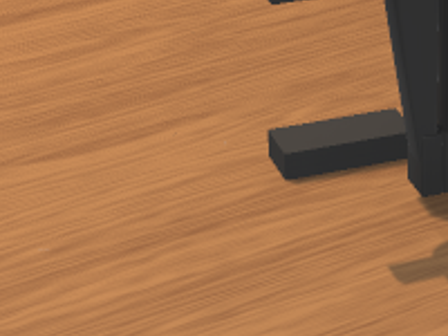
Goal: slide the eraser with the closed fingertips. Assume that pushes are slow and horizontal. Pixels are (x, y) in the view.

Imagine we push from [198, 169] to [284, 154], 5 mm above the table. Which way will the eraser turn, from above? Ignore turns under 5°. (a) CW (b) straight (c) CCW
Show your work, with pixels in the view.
In the view, it goes mostly right.
The center of mass is at [341, 143].
The push's line passes through the center of mass.
Pushing right, through the center of mass, slides it with almost no turn.
Answer: b
